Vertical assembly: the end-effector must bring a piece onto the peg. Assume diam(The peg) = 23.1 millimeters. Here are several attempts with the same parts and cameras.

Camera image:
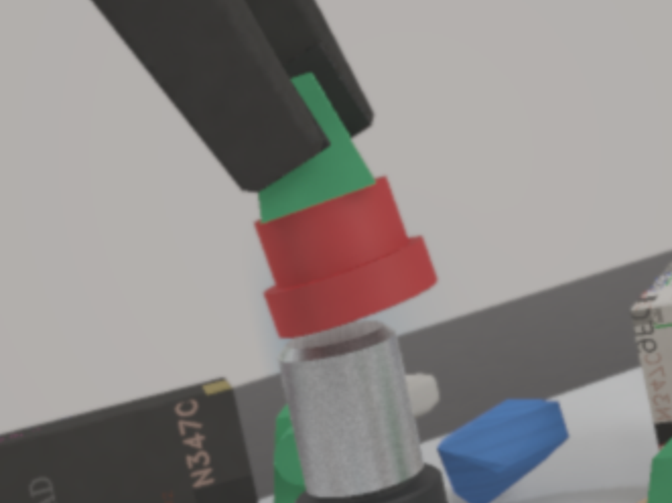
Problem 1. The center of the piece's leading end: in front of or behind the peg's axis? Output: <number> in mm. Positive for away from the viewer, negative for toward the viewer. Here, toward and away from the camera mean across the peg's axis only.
-3.1
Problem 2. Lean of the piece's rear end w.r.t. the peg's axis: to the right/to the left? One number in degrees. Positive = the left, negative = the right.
7.1
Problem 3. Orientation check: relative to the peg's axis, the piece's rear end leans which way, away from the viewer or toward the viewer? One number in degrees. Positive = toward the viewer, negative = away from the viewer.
-2.9

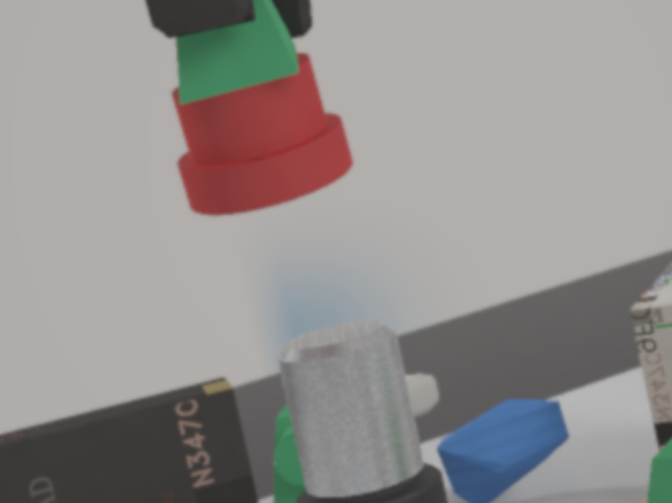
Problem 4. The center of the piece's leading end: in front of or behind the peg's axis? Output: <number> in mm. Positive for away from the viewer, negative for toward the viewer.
0.7
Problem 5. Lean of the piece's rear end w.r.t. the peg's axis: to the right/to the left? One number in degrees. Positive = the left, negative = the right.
3.4
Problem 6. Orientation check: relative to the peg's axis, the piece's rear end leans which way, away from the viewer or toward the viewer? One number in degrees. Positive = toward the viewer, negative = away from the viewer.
9.1

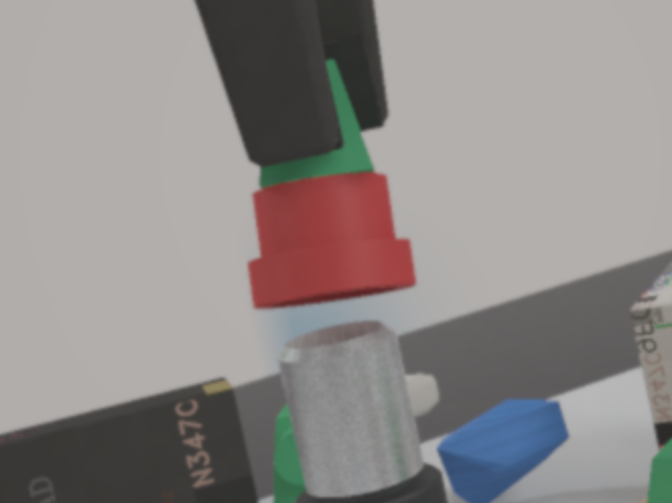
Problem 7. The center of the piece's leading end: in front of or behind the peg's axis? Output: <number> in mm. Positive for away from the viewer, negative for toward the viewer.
5.9
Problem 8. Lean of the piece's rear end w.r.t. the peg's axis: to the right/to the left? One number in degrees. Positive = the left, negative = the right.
-4.4
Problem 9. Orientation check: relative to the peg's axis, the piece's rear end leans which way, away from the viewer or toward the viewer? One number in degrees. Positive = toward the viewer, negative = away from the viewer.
-12.4

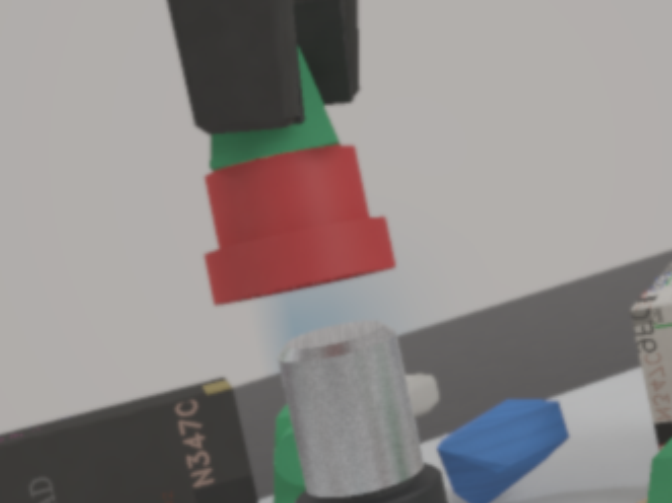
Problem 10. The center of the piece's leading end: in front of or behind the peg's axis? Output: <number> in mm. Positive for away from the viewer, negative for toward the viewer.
-30.3
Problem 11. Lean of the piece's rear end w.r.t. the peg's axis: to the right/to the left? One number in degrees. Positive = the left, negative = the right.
-0.7
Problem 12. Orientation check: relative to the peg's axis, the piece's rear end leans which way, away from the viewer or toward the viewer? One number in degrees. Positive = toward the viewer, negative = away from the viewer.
-9.7

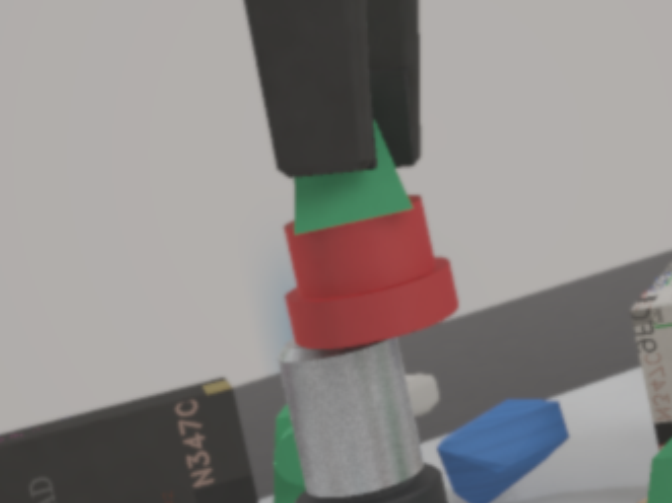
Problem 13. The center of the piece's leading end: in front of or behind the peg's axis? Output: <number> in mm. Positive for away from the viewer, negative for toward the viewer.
-1.8
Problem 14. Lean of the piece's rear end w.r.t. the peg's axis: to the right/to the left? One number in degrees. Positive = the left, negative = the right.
0.3
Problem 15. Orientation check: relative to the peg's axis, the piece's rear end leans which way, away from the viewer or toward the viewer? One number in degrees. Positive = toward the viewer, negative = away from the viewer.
1.2
